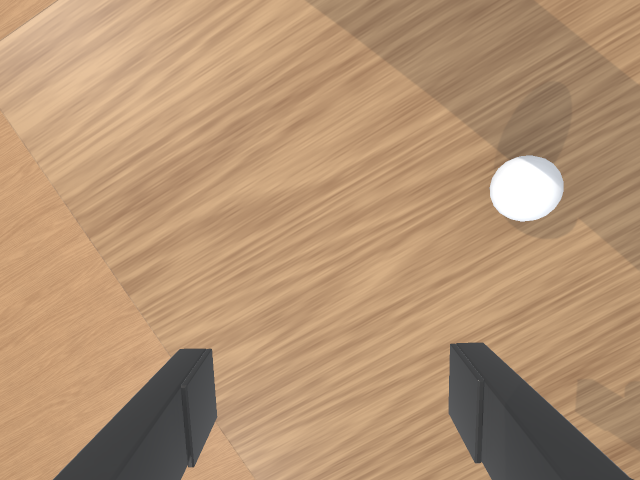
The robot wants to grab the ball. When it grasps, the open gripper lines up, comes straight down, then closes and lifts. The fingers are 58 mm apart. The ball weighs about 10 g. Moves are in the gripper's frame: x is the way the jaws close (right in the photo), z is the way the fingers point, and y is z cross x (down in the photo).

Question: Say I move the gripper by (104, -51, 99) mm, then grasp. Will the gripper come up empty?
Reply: No

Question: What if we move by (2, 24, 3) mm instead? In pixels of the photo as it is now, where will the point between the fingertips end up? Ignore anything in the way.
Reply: (339, 457)

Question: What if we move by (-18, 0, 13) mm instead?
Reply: (266, 357)

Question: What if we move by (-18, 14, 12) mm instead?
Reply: (269, 405)
